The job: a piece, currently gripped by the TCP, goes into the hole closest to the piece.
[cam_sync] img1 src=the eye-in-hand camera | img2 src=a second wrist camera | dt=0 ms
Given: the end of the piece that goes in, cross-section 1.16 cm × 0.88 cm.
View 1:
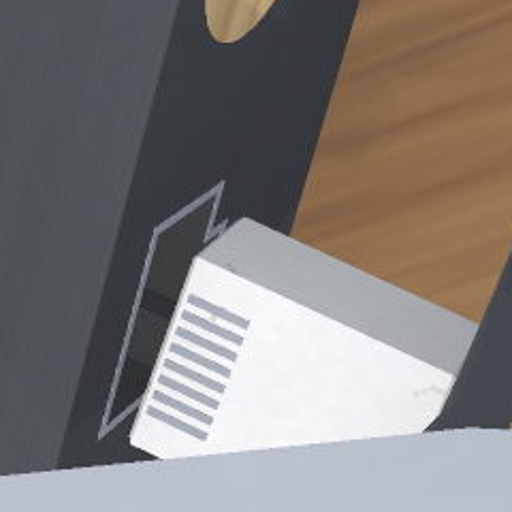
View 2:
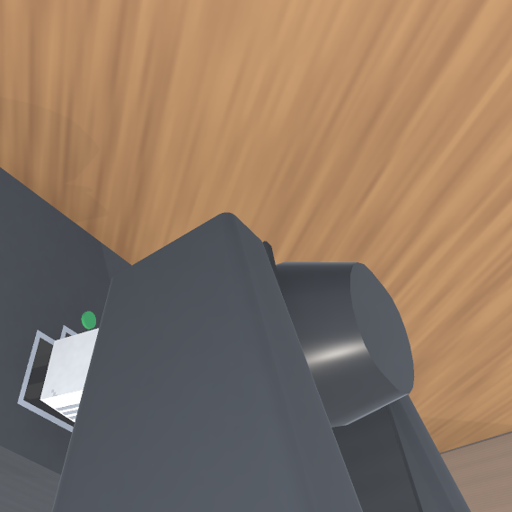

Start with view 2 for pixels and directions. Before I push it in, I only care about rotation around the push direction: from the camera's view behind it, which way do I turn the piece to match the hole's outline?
Counterclockwise

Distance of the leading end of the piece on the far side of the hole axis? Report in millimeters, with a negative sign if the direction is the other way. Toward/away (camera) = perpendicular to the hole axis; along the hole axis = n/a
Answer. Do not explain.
-0.3

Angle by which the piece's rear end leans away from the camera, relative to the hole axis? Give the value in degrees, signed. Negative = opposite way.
+4.5

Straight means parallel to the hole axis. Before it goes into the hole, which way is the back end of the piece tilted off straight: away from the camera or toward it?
The back end is tilted 4.5° away from the camera.

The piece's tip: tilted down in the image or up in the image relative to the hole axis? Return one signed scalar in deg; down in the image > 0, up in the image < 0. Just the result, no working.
+1.2

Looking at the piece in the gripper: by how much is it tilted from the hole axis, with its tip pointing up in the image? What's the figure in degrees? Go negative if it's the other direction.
-1.2
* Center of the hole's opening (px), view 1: [162, 307]
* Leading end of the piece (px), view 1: [184, 326]
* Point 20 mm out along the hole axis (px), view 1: [495, 455]
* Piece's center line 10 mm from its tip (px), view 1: [350, 404]
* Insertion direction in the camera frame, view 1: [-0.92, -0.36, 0.16]
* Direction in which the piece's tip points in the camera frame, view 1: [-0.91, -0.40, 0.09]
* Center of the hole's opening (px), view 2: [71, 390]
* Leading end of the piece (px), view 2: [82, 394]
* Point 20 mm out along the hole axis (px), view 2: [221, 360]
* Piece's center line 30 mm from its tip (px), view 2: [347, 335]
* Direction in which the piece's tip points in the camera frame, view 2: [-0.78, 0.34, 0.53]
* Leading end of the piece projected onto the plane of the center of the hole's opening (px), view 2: [70, 397]
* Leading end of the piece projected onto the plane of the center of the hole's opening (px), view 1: [155, 313]
